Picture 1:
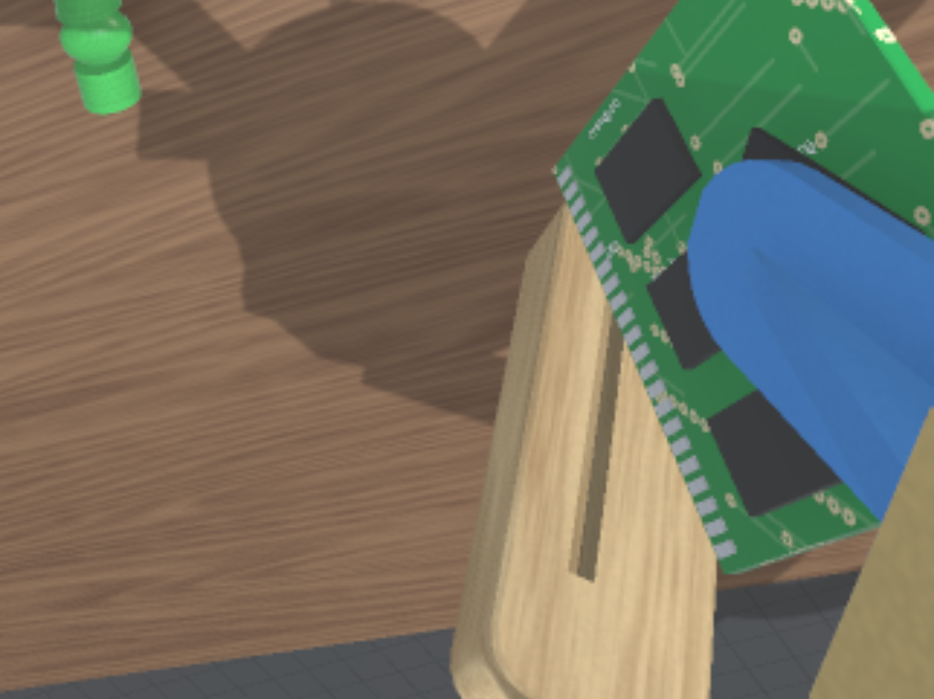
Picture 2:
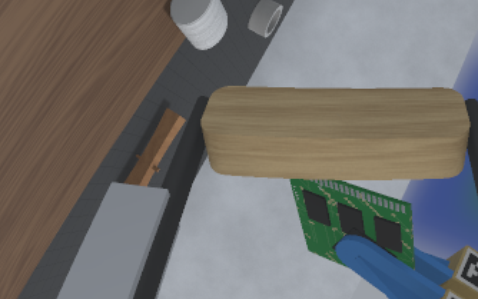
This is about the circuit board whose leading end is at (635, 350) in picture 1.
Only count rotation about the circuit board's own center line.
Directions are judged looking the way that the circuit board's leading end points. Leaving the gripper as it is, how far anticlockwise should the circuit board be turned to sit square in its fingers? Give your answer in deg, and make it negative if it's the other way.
-4.9

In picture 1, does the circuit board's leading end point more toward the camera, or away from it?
Away

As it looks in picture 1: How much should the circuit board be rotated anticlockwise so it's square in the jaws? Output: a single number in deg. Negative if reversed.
-4.9

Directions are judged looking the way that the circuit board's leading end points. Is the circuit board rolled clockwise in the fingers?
No

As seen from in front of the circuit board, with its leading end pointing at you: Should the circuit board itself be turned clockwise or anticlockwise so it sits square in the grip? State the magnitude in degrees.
Anticlockwise, 4.9°
